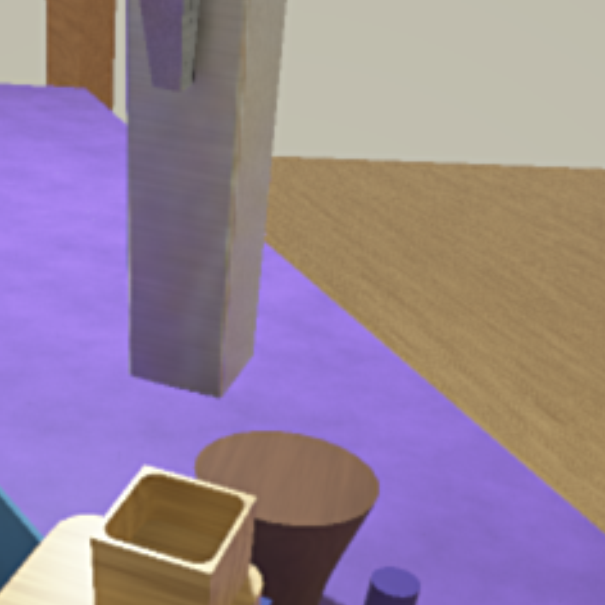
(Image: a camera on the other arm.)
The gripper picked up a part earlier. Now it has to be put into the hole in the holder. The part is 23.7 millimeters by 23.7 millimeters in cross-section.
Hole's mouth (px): [175, 516]
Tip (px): [192, 365]
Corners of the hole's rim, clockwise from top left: [147, 469], [250, 498], [208, 568], [96, 534]
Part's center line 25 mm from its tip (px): [196, 264]
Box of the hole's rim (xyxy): [96, 469, 250, 568]
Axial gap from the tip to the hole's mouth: 43.2 mm
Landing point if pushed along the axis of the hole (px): [187, 506]
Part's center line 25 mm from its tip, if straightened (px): [195, 265]
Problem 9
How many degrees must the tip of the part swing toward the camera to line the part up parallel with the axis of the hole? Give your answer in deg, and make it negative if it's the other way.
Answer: -1
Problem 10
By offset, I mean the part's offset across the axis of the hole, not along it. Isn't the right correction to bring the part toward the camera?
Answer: Yes
